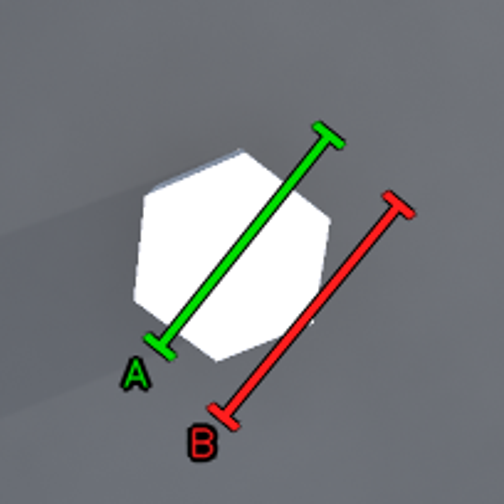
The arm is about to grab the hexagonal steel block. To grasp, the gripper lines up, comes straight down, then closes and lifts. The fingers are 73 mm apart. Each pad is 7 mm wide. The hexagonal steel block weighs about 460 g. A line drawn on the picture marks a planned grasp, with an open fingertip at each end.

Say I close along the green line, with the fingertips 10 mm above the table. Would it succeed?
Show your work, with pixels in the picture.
Open fingertips: [159, 346] and [328, 135]
Way in: clear.
The fingers overlap it by 24 mm from their tips.
Width at the pads: 43 mm
Once gripped, the pads press on it head-on.
Weight: about 460 g
Center of mass: [229, 250], 2 mm horizontally from the middle of where it's gripped
The pads can hold that.
Answer: Yes.
